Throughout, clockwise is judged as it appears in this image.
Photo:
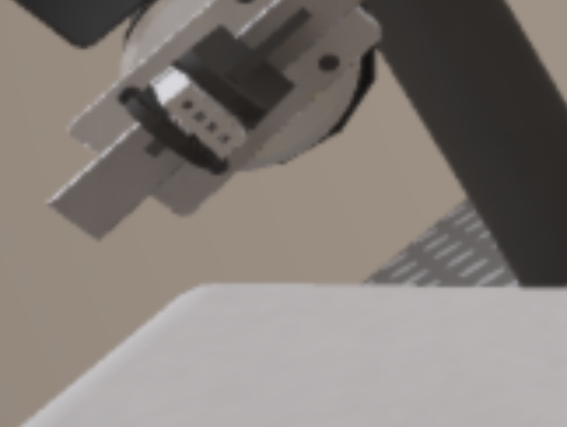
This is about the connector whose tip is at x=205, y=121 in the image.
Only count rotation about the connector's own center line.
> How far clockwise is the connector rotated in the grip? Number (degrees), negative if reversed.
5
